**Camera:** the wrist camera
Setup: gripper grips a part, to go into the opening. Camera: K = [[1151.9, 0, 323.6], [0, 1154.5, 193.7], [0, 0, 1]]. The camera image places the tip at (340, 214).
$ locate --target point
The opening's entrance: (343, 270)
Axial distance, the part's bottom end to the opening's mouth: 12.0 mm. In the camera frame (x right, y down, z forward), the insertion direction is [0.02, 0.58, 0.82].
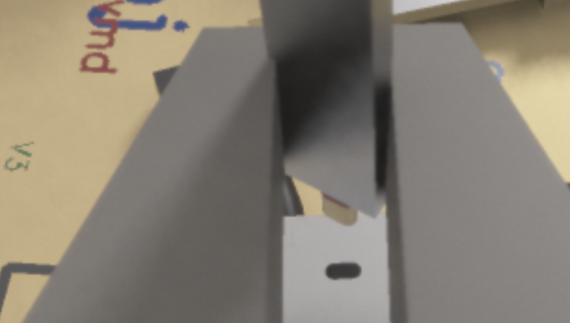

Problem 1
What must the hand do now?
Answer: Swing the part's rear end 6 degrees away from the viewer, pivoting on its tip. Roll it 35 degrees anticlockwise, as seen from its rear end. Move the part 1 mm away from the viewer. Then slide it straight in.
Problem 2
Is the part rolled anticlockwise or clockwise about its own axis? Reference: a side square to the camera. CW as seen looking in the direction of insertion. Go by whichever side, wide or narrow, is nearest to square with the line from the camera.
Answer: clockwise
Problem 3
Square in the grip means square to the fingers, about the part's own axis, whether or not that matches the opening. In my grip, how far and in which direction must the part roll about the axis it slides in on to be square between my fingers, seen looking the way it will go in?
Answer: 31° counterclockwise
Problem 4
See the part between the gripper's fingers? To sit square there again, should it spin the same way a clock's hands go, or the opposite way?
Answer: It should spin the opposite way to a clock's hands, by 31°.
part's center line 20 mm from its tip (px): (331, 95)
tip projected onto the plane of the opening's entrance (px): (340, 280)
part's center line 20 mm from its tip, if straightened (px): (339, 73)
